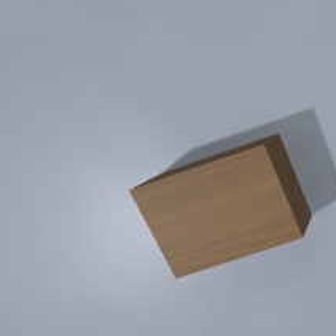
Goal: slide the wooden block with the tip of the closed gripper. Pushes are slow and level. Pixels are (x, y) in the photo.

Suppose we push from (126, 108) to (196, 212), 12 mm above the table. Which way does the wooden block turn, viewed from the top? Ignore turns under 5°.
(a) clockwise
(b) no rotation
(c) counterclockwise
c
